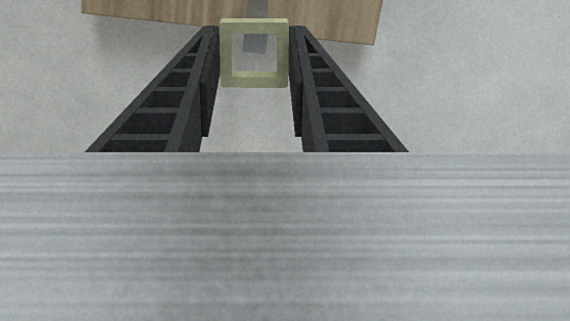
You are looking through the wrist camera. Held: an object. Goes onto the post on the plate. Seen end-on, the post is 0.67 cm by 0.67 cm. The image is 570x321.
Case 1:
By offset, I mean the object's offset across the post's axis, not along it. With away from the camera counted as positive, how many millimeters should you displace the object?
1 mm
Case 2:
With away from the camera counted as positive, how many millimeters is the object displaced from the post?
-1 mm
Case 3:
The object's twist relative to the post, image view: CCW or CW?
CCW
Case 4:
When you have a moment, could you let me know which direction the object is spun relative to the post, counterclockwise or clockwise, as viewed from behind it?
Counterclockwise
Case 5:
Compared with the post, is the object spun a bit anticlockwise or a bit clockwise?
anticlockwise
